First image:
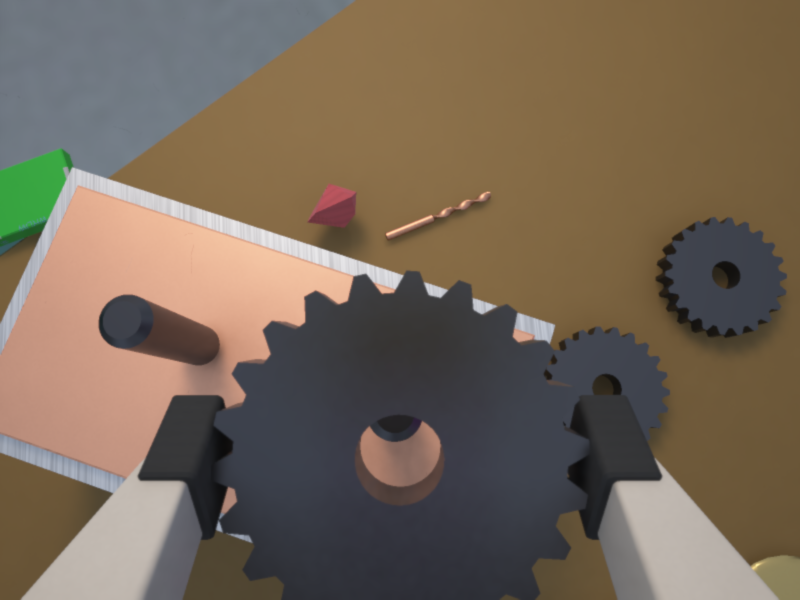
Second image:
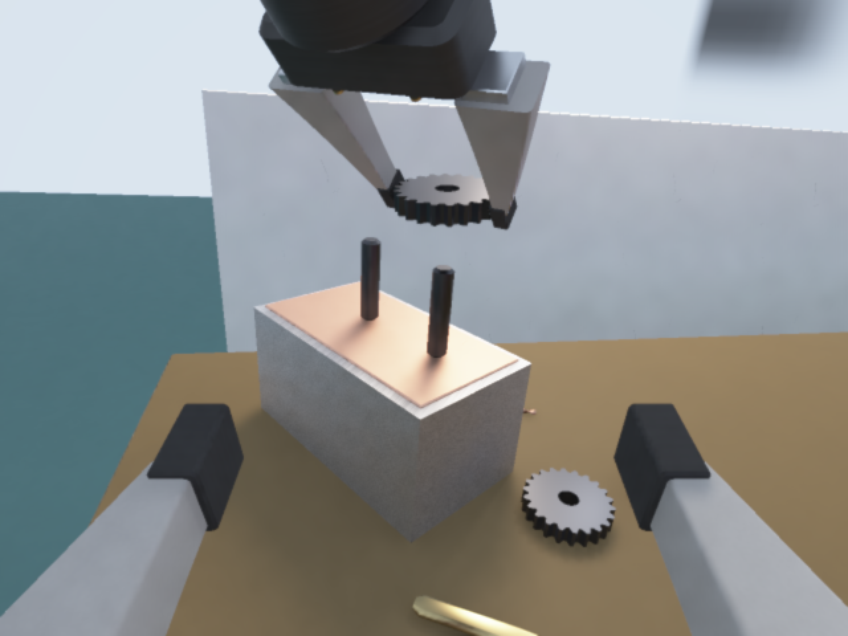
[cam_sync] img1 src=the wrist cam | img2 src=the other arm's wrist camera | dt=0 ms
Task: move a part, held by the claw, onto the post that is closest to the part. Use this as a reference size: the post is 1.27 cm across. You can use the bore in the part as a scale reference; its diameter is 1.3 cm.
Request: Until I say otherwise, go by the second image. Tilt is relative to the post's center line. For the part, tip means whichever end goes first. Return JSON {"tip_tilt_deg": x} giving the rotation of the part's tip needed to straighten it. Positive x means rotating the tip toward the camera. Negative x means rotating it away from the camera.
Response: {"tip_tilt_deg": 6}
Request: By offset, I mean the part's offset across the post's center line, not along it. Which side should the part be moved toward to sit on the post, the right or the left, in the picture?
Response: right
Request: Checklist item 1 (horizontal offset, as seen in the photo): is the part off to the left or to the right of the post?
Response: Left
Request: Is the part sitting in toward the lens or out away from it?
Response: in
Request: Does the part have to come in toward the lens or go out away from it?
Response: out
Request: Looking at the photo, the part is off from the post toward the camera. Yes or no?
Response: Yes
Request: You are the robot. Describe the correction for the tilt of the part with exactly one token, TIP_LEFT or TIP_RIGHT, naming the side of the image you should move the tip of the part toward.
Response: TIP_LEFT
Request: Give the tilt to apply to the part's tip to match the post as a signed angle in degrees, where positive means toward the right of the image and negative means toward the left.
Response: -4°
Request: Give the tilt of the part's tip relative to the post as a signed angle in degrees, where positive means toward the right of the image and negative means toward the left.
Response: +4°
